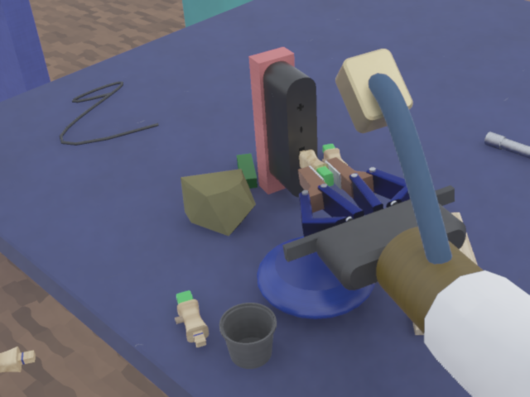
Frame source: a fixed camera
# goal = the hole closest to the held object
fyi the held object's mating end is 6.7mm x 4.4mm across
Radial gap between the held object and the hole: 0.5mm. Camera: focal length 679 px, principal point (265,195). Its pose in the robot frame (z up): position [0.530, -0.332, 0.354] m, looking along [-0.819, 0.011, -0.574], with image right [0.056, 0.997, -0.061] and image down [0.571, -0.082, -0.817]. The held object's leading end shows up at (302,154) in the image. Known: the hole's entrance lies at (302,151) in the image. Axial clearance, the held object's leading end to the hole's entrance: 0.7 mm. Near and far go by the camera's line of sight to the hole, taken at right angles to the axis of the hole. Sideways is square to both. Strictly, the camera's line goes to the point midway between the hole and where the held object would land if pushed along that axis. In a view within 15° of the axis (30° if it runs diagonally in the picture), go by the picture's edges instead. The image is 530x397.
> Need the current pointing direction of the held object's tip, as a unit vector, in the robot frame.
[-0.95, -0.31, -0.10]
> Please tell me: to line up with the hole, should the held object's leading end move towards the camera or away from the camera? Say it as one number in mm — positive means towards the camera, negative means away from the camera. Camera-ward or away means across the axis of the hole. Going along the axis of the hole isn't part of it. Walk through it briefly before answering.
Tip at (302,154), hole at (302,151)
Gap along the axis ≈ 0.7 mm
Pushed straight in, it lands at (301,154)
Its miss has a component of 1.7 px away from the camera
Scale that way ≈ 0.89 px/mm
Offset = 1.7 / 0.89 = 1.9 mm
So: 1.9
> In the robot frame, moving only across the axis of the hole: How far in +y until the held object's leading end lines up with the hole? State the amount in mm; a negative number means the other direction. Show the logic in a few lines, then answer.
Move down in the image ≈ -1.9 mm, along [0.33, -0.70, -0.63]
Move away from the camera ≈ -1.9 mm, along [-0.27, 0.57, -0.77]
y: -1.9 × -0.7 + -1.9 × 0.57 = 0.2 mm
So: 0.2
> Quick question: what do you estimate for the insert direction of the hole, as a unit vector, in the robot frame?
[-0.90, -0.43, 0.00]
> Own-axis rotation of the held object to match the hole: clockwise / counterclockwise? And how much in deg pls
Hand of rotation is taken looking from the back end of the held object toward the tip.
Hard to tell from this view: somewhere between 8° clockwise and 31° counterclockwise. A closer look or another angle would help.
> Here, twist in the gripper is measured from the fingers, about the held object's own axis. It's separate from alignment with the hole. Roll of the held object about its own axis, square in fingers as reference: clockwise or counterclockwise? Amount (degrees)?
Unclear from this view: probably between 23° clockwise and 17° counterclockwise. I'd look again from closer, or from another side.
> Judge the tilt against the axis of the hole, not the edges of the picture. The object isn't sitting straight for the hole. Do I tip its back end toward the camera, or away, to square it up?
Away
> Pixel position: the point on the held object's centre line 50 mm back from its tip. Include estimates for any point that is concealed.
(328,179)
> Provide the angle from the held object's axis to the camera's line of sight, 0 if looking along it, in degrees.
34°
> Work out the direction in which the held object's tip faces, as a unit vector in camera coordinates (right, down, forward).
[-0.35, -0.44, 0.83]
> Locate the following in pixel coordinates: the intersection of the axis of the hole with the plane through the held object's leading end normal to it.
(302,151)
